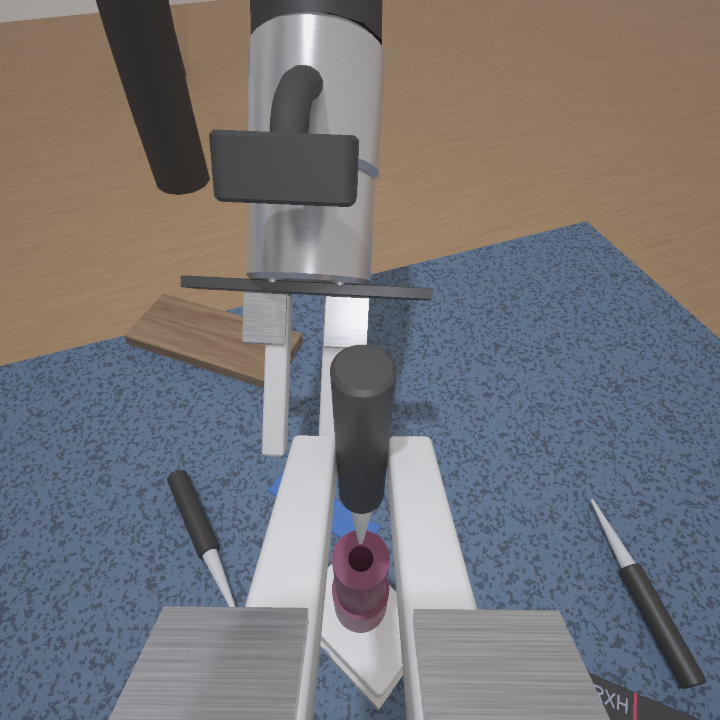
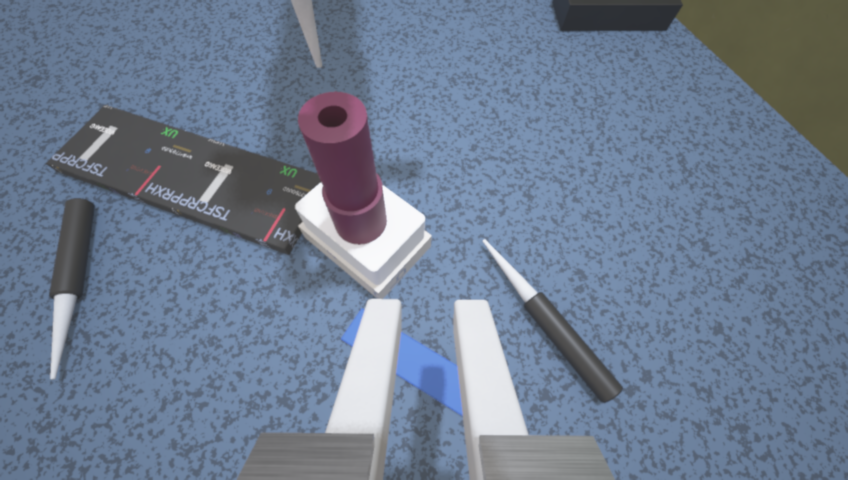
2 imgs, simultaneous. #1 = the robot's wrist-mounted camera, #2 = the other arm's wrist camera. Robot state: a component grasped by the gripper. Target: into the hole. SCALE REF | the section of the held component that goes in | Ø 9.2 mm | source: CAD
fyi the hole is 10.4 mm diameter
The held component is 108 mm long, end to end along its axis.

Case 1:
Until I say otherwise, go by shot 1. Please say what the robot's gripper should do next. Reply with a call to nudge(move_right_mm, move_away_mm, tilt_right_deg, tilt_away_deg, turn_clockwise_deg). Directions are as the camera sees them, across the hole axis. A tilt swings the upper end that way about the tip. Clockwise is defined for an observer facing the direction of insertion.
nudge(0.1, 0.0, 0, 0, 0)
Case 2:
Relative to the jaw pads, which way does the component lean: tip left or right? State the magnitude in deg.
0°
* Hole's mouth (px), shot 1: [360, 558]
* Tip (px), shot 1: [360, 541]
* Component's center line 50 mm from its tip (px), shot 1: [361, 485]
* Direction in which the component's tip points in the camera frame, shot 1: [0.00, 0.63, 0.78]
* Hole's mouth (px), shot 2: [332, 116]
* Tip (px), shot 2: [319, 65]
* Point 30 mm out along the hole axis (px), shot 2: [311, 38]
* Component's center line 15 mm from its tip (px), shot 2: [306, 17]
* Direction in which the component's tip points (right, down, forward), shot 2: [-0.02, 0.45, 0.89]
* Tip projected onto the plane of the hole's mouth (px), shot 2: [332, 116]
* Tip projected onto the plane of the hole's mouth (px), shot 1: [360, 558]
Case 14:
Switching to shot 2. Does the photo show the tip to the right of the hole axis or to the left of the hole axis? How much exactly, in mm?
Right, 0.1 mm
